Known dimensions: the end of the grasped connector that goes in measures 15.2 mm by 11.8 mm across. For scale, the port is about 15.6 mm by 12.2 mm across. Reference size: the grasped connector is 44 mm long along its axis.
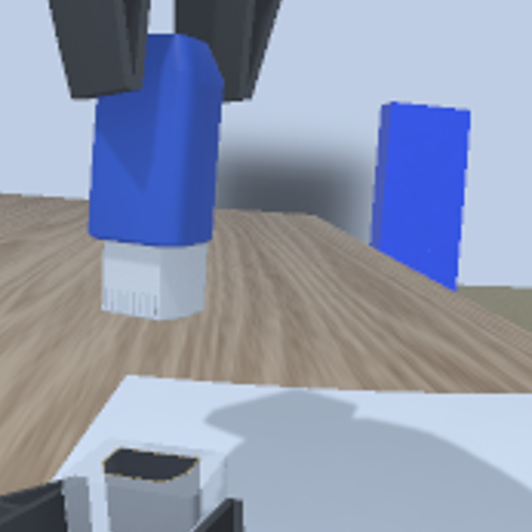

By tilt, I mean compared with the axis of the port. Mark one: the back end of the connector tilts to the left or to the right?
right
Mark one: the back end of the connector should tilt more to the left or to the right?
left
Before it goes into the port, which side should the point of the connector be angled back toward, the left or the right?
It should be angled back toward the right.
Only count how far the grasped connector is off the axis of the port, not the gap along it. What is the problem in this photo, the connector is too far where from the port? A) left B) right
B
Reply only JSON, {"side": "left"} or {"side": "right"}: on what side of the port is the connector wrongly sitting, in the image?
{"side": "right"}
